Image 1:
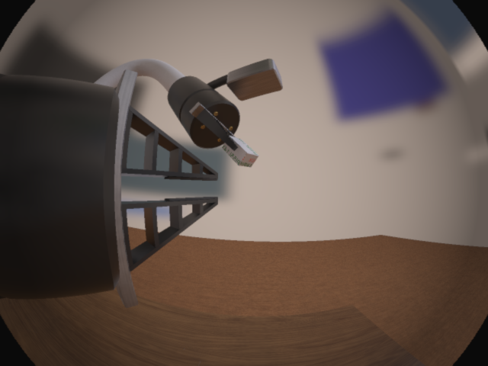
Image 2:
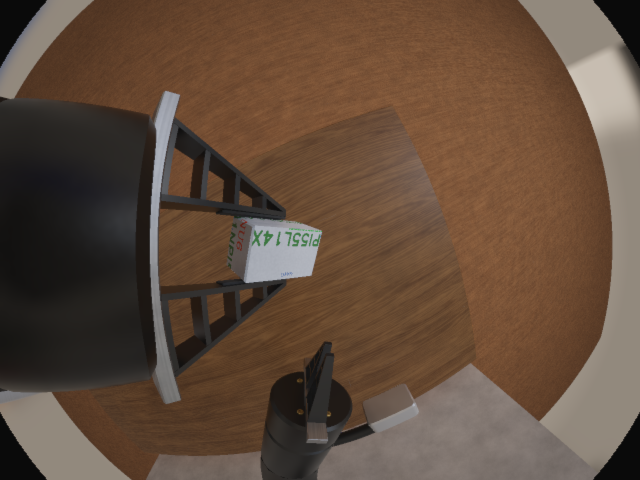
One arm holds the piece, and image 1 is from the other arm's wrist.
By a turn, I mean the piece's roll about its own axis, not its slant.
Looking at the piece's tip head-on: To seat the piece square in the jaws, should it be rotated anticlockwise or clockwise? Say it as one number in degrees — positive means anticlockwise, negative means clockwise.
-19

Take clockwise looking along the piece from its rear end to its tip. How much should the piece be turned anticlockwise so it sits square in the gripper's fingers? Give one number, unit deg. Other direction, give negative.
19
